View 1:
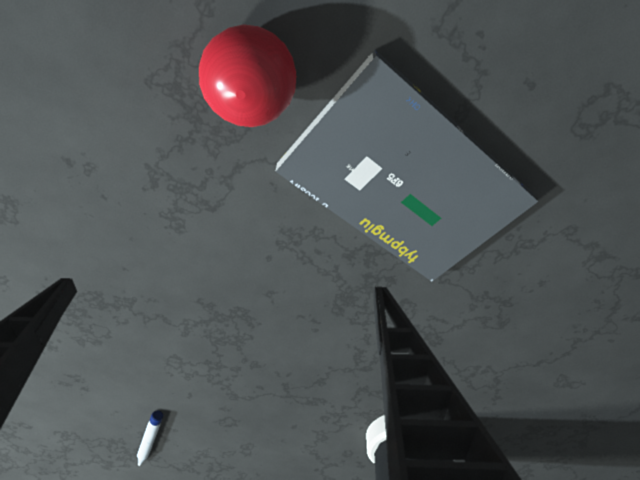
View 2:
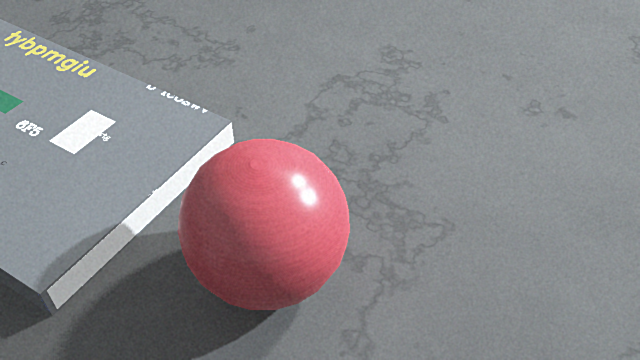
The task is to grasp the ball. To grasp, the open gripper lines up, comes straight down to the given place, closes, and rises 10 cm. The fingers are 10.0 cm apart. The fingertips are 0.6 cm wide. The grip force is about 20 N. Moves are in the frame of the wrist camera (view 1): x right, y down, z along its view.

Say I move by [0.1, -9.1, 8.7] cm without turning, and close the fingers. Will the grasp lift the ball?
Yes.

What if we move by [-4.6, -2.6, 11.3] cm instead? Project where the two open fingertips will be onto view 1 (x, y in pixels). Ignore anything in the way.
[97, 221] and [271, 225]

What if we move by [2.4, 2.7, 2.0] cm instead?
[165, 352] and [430, 360]

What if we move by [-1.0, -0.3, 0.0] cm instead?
[46, 275] and [345, 283]

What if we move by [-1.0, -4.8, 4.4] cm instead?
[105, 163] and [338, 168]

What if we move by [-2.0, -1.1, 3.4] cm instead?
[69, 249] and [315, 255]

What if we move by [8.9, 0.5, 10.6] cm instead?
[332, 275] and [512, 279]

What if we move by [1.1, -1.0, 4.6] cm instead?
[154, 251] and [386, 257]
